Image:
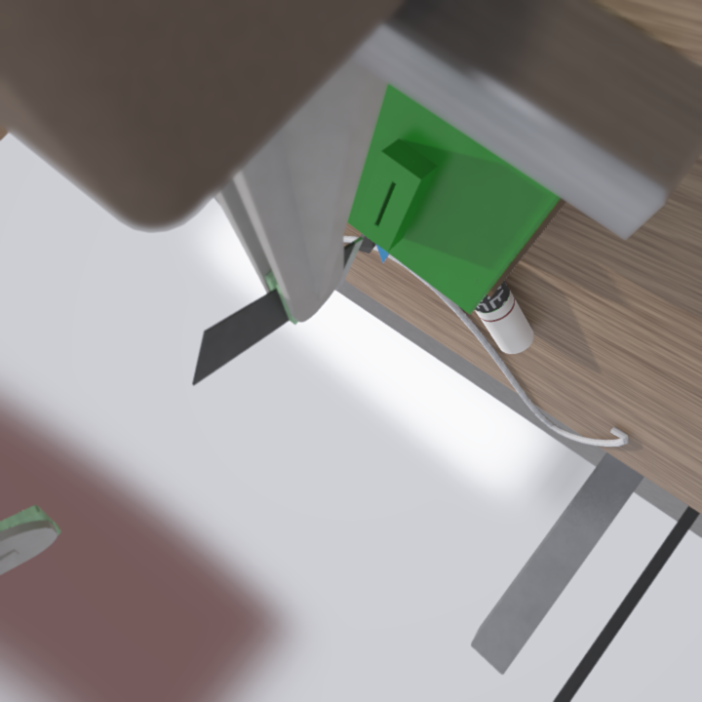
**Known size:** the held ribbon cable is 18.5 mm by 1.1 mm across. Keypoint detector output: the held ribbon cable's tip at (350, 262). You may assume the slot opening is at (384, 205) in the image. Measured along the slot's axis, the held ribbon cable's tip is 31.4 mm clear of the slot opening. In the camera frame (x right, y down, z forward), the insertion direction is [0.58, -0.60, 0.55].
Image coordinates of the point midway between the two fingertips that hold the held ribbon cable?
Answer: (309, 295)
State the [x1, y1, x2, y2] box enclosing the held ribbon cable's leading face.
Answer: [338, 236, 363, 286]
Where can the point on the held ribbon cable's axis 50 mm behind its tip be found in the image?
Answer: (226, 342)
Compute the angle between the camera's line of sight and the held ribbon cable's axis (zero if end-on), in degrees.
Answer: 41°
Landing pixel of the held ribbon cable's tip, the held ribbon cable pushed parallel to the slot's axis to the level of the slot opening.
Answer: (408, 212)
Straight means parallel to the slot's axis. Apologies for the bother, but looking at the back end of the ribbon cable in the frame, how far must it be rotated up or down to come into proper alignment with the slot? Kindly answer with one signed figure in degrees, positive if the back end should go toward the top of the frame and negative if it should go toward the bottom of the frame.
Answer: -6°
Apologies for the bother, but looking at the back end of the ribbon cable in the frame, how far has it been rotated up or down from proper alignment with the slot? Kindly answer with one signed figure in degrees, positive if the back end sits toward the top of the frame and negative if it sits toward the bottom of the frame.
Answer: +6°
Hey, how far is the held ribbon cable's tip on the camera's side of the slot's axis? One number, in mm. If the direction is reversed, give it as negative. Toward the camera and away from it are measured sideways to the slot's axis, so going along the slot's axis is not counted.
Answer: 6.0
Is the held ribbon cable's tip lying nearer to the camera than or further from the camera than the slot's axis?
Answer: Nearer
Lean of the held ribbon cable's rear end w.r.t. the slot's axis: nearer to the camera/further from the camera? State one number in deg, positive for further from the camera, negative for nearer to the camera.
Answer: -9
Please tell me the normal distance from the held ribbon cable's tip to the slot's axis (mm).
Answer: 9.0 mm
